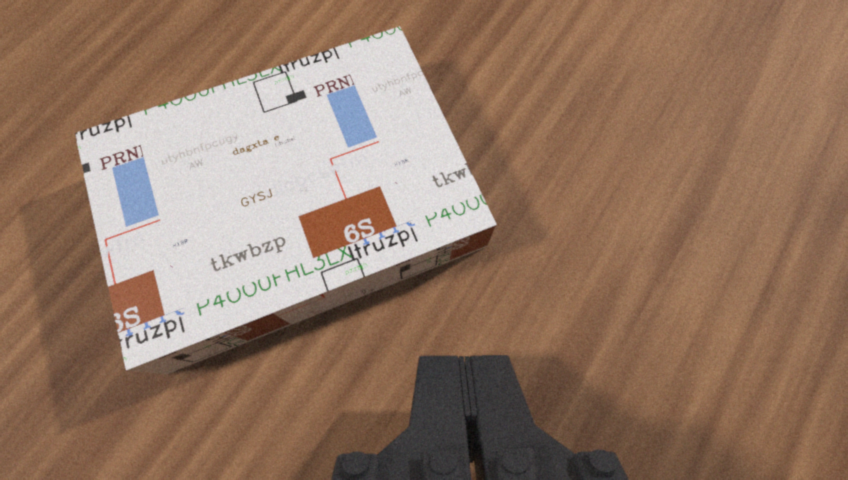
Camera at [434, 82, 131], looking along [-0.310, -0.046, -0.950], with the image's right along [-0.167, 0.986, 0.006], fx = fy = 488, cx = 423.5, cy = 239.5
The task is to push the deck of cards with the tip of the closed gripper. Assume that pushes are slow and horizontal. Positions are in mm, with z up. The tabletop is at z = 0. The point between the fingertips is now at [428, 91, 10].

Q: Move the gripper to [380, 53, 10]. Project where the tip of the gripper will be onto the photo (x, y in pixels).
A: [349, 174]

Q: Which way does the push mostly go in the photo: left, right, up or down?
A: up

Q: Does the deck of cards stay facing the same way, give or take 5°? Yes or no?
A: No
